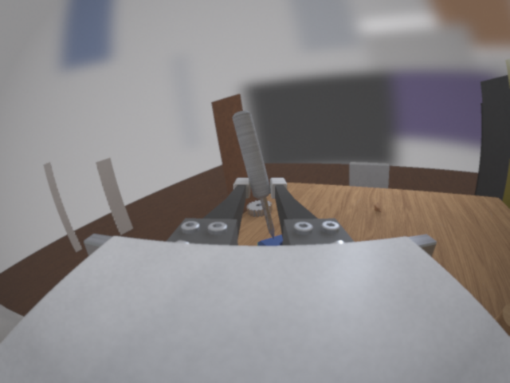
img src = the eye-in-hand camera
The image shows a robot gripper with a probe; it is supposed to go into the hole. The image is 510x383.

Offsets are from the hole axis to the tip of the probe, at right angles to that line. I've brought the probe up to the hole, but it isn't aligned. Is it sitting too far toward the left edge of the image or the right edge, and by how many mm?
The left edge, 8 mm
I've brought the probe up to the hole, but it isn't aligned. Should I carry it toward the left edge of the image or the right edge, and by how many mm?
The right edge, 8 mm
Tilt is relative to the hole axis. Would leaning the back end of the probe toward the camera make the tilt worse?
No
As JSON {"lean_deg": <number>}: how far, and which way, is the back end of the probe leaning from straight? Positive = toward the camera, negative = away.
{"lean_deg": -2}
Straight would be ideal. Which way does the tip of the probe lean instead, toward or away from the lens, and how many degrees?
Toward the lens, 2°
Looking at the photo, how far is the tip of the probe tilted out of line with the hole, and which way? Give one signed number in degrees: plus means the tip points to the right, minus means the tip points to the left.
14°
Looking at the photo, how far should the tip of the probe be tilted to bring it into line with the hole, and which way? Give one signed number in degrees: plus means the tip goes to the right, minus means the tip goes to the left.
-14°
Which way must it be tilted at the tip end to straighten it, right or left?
left
